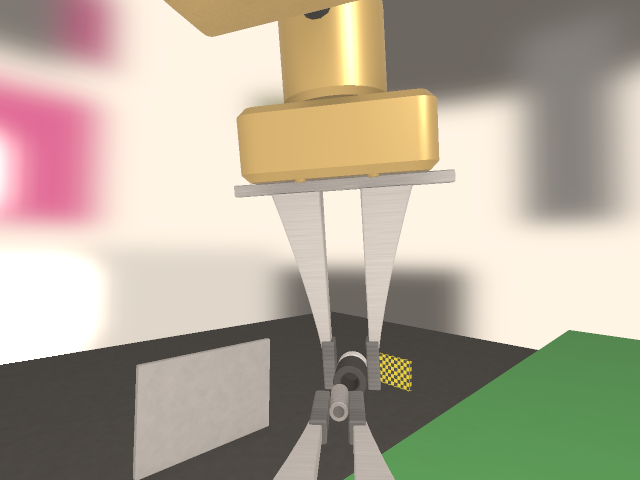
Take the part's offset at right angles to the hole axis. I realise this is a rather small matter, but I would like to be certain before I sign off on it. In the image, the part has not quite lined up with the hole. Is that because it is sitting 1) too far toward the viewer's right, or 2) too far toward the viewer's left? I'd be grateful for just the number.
2

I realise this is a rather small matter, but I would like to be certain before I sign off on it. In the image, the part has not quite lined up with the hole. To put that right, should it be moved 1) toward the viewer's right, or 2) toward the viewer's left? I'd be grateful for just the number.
1

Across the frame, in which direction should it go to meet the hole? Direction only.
right

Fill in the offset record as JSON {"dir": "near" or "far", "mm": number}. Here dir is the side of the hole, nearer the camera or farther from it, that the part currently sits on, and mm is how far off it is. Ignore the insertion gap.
{"dir": "far", "mm": 1.1}

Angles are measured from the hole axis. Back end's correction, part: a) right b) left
b

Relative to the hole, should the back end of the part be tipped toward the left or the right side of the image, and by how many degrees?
Toward the left side, 5 degrees
